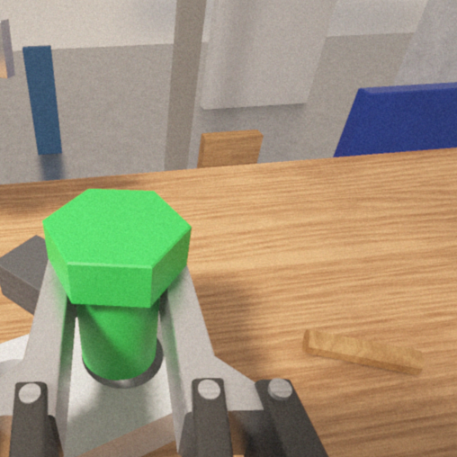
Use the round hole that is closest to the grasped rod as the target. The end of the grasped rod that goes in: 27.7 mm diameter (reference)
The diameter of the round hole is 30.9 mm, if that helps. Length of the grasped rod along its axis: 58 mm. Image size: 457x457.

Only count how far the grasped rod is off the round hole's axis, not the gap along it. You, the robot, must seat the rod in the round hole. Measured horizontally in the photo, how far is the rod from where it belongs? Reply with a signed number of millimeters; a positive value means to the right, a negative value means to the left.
-1.4 mm
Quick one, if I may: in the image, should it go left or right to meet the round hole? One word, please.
right
